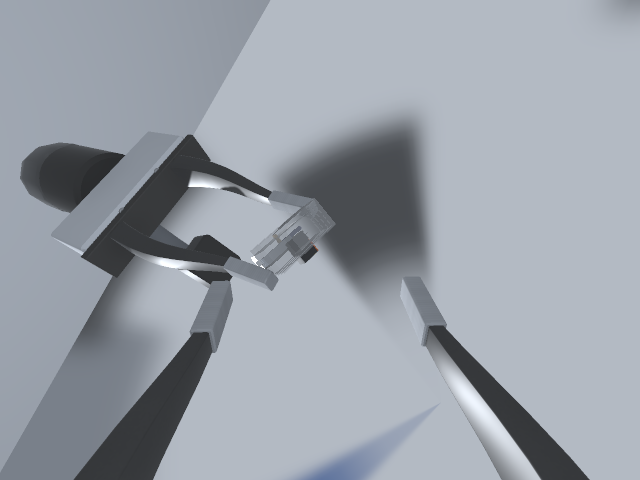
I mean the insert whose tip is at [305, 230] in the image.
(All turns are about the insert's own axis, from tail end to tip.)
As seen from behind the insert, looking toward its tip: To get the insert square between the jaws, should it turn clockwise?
Yes
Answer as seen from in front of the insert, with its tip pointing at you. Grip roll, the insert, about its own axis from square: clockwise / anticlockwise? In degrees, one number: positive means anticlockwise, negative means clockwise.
-17
